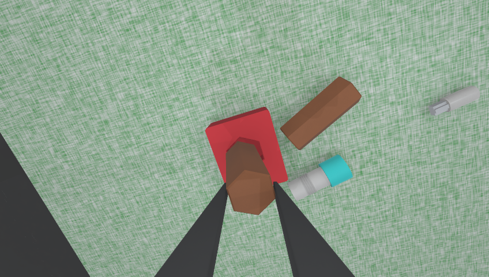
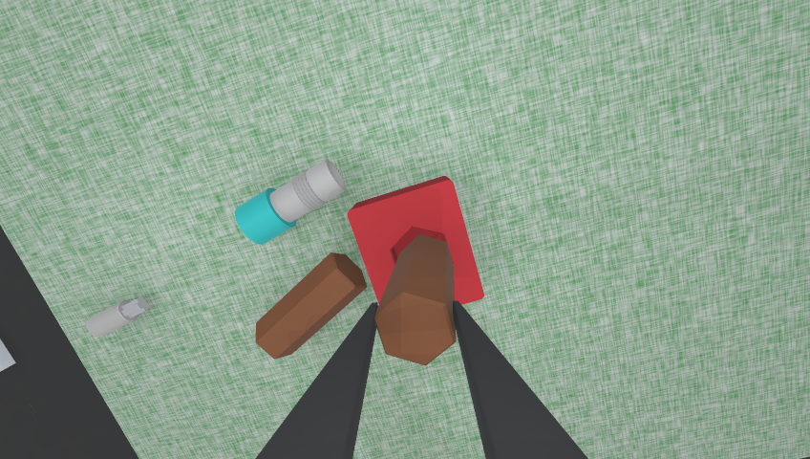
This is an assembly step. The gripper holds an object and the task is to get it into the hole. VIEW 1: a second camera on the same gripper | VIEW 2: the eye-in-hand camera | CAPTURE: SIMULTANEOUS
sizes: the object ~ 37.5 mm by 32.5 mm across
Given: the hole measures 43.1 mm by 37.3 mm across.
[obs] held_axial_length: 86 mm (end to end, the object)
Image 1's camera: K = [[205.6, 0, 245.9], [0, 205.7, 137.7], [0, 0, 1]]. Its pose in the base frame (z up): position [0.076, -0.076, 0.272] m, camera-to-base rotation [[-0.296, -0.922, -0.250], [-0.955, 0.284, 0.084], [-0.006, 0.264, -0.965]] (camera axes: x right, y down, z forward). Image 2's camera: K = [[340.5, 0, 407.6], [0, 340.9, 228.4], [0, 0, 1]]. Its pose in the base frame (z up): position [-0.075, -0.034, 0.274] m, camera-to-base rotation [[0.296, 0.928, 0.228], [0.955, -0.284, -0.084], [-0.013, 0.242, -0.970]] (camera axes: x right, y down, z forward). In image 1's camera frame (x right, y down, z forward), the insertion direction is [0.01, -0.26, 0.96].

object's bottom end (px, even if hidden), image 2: [427, 259]
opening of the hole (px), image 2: [421, 257]
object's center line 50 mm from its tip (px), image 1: [246, 173]
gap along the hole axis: 4 mm
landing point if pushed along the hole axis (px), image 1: [242, 154]
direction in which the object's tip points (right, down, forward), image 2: [0.12, -0.28, 0.95]
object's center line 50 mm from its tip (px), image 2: [421, 293]
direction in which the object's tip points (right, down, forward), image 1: [-0.10, -0.23, 0.97]

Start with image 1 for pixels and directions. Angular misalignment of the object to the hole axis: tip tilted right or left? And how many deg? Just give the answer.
left, 6°

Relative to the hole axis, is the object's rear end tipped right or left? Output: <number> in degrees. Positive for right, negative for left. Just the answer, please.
6
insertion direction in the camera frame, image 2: [0.01, -0.24, 0.97]

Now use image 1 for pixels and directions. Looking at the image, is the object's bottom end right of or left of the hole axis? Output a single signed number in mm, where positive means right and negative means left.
-4

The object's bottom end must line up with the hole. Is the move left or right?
right
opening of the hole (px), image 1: [245, 155]
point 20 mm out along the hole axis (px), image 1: [245, 161]

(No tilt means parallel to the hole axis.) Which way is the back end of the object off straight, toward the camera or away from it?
Toward the camera, by 2°.

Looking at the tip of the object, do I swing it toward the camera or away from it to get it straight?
Toward
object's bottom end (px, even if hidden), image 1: [242, 156]
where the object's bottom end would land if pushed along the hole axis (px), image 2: [426, 257]
